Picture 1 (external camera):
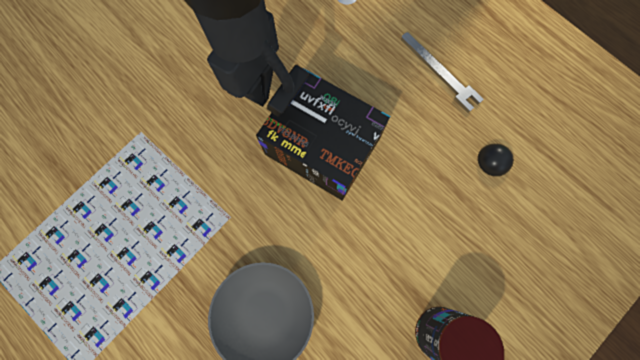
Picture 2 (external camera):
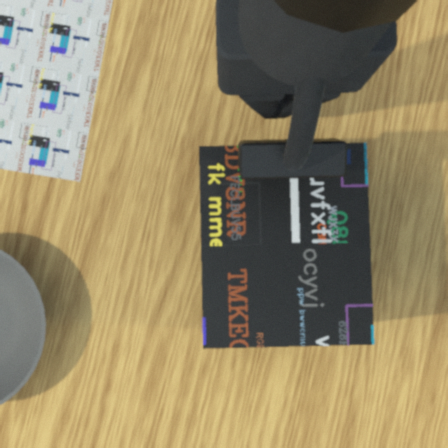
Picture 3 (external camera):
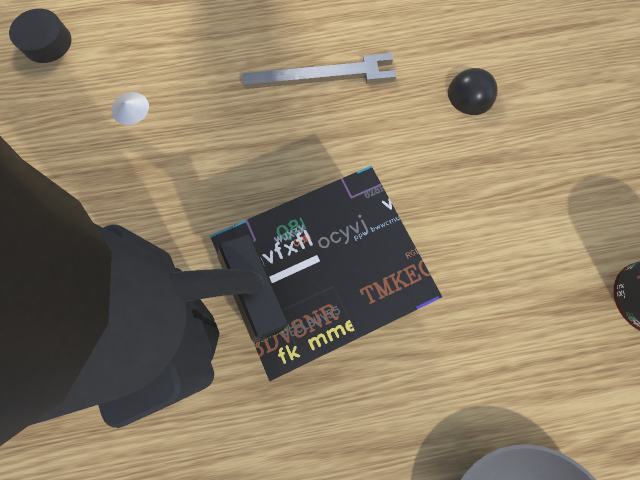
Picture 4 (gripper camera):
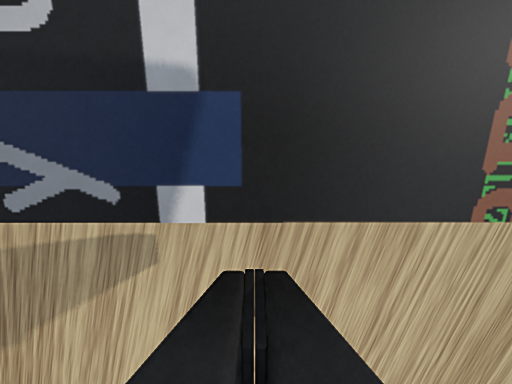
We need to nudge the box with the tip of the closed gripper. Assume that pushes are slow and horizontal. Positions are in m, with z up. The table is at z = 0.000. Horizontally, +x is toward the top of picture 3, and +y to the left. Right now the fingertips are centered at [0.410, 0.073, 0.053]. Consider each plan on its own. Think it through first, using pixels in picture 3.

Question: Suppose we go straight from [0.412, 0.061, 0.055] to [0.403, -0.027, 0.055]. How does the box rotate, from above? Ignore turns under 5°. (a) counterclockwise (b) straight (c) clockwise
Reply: Center of mass: [323, 274]
Path: [222, 325] to [326, 337]
Looking along the push, its line passes 0.054 m right of the center of mass.
Pushing on the right turns it counterclockwise.
Answer: a

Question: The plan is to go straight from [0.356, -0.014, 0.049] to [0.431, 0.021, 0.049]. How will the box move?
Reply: Center of mass: [323, 274]
Path: [310, 395] to [271, 304]
Looking along the push, its line passes 0.052 m left of the center of mass.
Pushing on the left turns it clockwise.
Answer: It slides, and turns clockwise by about 35° (seen from above).

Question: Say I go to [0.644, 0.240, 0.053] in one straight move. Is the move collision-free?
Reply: Path of the gripper's tip: [209, 327] to [58, 87]
Height above the table: 0.053 m to 0.053 m
Nothing is in the way.
Answer: Yes.
